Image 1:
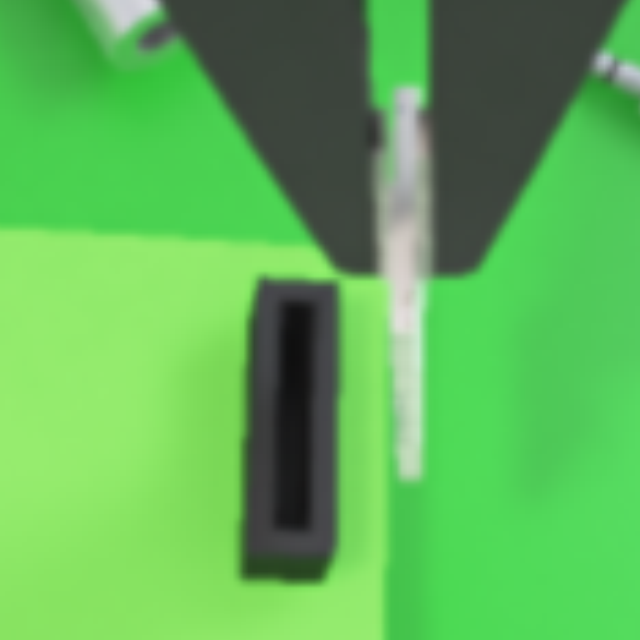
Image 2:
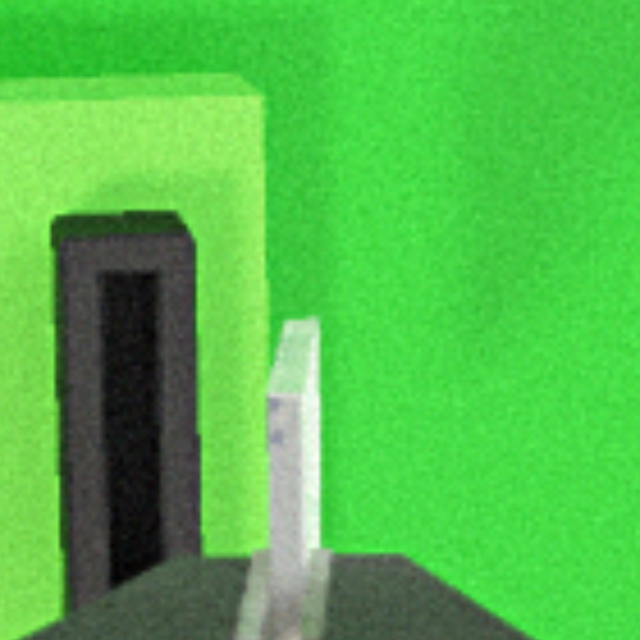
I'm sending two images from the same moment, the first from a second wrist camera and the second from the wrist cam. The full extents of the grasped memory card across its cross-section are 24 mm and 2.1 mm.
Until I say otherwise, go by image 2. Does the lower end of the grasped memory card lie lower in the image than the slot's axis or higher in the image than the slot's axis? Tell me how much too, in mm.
0.0 mm
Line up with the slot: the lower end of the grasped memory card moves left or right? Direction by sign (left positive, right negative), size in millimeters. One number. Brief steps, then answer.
Leading end at [304, 499], slot at [133, 454]
Gap along the axis ≈ 14.6 mm
Pushed straight in, it lands at [273, 448]
Its miss has a component of 140.1 px right
Scale that way ≈ 14.07 px/mm
Offset = 140.1 / 14.07 = 10.0 mm
=> 10.0
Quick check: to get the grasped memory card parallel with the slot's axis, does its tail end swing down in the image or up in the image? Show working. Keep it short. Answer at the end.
Leading end at [304, 499]
30 mm back along its center line: [288, 604]
If it were straight, that would be at [385, 635]
The difference has a component of 32.9 px up in the image
At about 17.65 px/mm, that's 32.9 / 17.65 = 1.9 mm
Its tail end leans asin(1.9 / 30) = 4° that way, so its leading end points down in the image
=> down
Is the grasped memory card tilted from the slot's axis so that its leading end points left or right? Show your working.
Leading end at [304, 499]
30 mm back along its center line: [288, 604]
If it were straight, that would be at [385, 635]
The difference has a component of 94.6 px left
At about 18.0 px/mm, that's 94.6 / 18.0 = 5.3 mm
Its tail end leans asin(5.3 / 30) = 10° that way, so its leading end points right
=> right
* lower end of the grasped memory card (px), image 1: [411, 367]
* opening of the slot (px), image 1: [295, 411]
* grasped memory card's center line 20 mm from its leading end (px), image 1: [407, 270]
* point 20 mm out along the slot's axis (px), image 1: [317, 338]
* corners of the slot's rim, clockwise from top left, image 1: [281, 298], [315, 301], [310, 529], [274, 527]
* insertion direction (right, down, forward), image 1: [-0.18, 0.29, 0.94]
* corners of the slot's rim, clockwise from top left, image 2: [102, 276], [155, 274], [164, 628], [112, 631]
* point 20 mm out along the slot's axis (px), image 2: [161, 527]
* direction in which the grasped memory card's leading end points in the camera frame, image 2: [0.01, -0.07, 1.00]
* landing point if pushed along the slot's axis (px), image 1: [389, 418]
